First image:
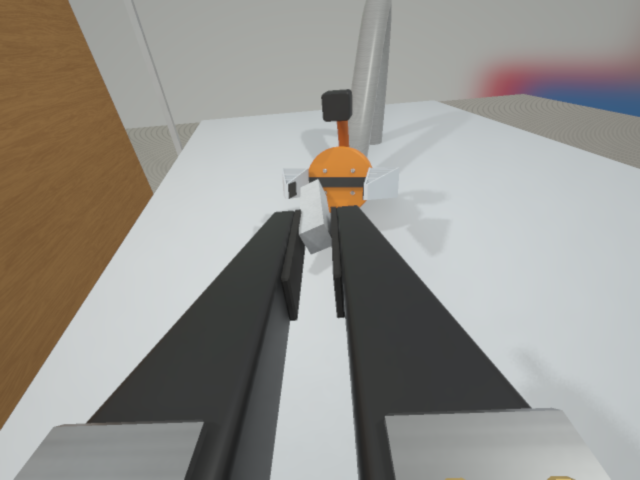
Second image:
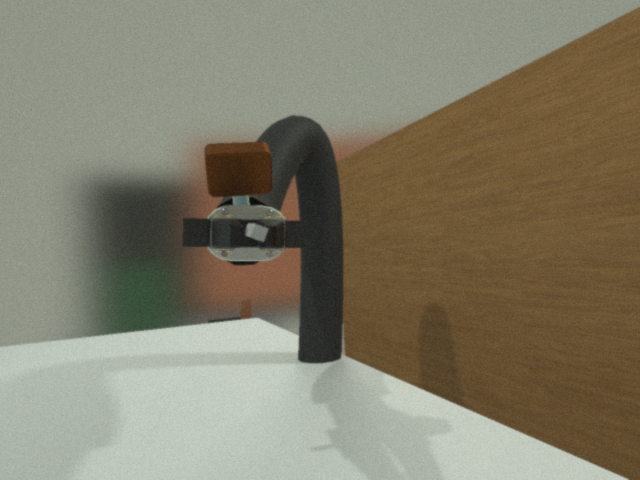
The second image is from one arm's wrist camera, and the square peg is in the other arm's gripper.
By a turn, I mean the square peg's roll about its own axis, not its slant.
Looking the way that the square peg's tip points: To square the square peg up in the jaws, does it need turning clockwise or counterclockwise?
clockwise

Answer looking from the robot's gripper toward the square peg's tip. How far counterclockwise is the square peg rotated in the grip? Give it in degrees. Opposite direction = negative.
19.4
